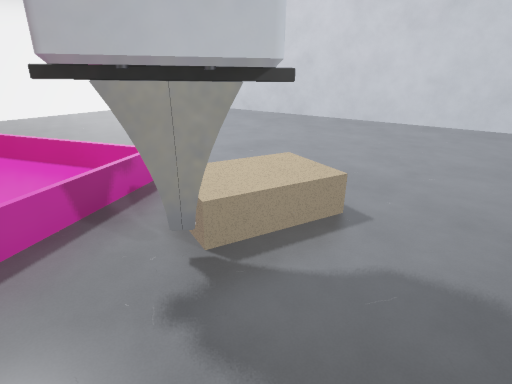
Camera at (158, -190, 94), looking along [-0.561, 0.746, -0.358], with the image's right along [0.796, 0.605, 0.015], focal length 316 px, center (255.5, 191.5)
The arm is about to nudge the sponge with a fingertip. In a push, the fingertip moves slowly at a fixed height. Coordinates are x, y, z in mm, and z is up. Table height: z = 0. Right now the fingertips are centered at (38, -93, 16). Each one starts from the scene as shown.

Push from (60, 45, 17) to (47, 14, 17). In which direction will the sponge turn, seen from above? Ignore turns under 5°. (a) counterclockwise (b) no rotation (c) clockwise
b

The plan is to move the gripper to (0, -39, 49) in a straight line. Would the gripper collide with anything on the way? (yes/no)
yes

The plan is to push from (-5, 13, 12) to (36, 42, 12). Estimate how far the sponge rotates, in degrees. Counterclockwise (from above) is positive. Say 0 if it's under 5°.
-12

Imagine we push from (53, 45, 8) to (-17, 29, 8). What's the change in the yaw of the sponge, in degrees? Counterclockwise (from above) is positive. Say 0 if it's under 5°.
25

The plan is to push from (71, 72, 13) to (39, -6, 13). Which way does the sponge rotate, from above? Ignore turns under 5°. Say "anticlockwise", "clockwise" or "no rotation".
no rotation

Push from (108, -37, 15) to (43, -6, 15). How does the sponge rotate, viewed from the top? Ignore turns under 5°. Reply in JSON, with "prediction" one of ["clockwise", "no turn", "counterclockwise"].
{"prediction": "counterclockwise"}

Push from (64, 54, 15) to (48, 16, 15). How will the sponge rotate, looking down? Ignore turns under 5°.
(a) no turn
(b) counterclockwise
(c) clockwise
a
